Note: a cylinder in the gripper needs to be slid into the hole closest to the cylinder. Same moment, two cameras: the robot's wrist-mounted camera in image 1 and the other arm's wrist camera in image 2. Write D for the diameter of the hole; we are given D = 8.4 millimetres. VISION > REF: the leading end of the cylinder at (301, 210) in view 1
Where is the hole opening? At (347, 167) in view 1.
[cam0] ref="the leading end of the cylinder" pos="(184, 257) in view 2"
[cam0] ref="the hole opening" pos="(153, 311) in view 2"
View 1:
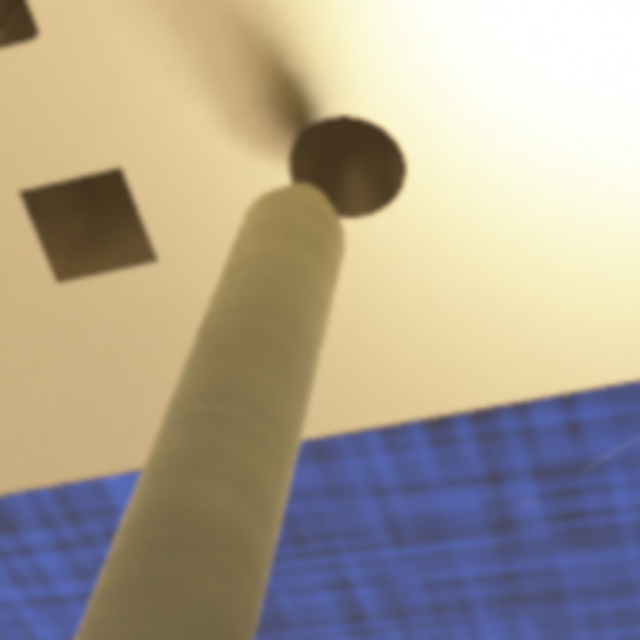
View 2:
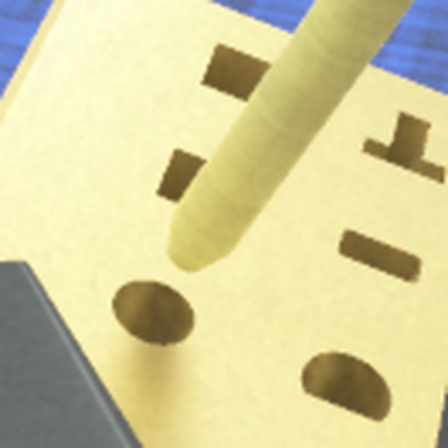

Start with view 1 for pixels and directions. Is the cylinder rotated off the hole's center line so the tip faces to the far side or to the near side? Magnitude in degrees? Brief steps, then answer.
If it were straight, the cylinder would be seen about 33° from end-on
It's seen about 26° from end-on
Its back end leans 33 - 26 = 7° to the near side, so its tip points to the far side
Answer: 7° to the far side

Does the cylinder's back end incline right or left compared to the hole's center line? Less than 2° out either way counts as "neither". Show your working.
Tip at (301, 210)
30 mm back along its center line: (218, 474)
If it were straight, that would be at (279, 559)
The difference has a component of 63.8 px left
At about 20.8 px/mm, that's 63.8 / 20.8 = 3.1 mm
Its back end leans asin(3.1 / 30) = 6° that way, so its tip points right
Answer: left

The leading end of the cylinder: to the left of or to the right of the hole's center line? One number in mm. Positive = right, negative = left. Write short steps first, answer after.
Tip at (301, 210), hole at (347, 167)
Gap along the axis ≈ 5.5 mm
Pushed straight in, it lands at (304, 167)
Its miss has a component of 42.9 px left
Scale that way ≈ 14.21 px/mm
Offset = 42.9 / 14.21 = 3.0 mm
Answer: -3.0
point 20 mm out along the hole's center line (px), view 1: (344, 352)
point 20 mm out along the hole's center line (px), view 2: (214, 165)
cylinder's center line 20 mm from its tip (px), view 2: (284, 115)
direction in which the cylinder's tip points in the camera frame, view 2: [-0.43, 0.66, 0.61]
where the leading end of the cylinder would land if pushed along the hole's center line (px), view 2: (169, 295)
